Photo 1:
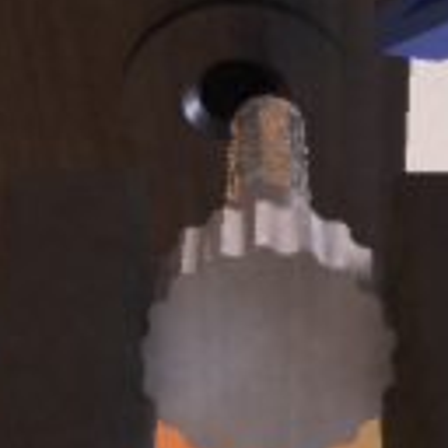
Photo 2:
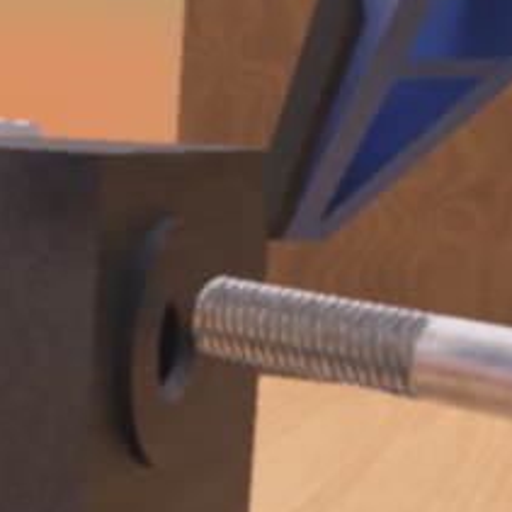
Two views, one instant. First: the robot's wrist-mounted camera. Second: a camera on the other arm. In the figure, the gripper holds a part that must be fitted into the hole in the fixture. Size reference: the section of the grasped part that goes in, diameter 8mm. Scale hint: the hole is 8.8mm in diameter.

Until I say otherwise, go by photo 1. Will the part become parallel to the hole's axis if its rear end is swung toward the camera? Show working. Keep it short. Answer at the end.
Tip at (267, 129)
30 mm back along its center line: (267, 247)
If it were straight, that would be at (282, 340)
The difference has a component of 78.2 px toward the camera
At about 7.5 px/mm, that's 78.2 / 7.5 = 10.4 mm
Its rear end leans asin(10.4 / 30) = 20° that way, so its tip points away from the camera
=> no
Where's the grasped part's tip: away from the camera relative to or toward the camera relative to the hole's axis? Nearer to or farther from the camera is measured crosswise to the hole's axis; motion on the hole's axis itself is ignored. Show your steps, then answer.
Photo 1: tip at (267, 129), hole at (237, 100)
Photo 2: tip at (215, 315), hole at (178, 344)
Let g be the gap along the axis, d the offset away from photo 1's camera, and s the offset to the right in photo 1
s ≈ 3.0 mm
In photo 1 it looks 3.2 mm out along the axis: 0.63 g + 0.78 d - 0.01 s = 3.2
In photo 2 it looks 3.4 mm out along the axis: 0.95 g + 0.32 d - 0.05 s = 3.4
Solving: g = 3.2 mm, d = 1.5 mm
=> away
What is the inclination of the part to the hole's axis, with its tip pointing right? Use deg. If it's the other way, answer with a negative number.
+2
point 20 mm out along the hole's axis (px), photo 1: (243, 229)
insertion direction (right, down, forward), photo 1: [-0.06, -0.72, 0.70]
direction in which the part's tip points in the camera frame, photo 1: [-0.02, -0.43, 0.90]
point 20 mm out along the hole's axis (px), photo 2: (378, 367)
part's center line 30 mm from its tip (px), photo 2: (489, 370)
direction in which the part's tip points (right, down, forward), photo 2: [-0.69, -0.17, 0.70]
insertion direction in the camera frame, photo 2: [-0.90, -0.11, 0.42]
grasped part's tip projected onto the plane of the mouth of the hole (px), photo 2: (185, 312)
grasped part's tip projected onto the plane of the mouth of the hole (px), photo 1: (266, 110)
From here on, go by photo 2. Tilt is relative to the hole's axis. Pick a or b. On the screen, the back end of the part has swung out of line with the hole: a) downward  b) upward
a
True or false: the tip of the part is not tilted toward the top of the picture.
False
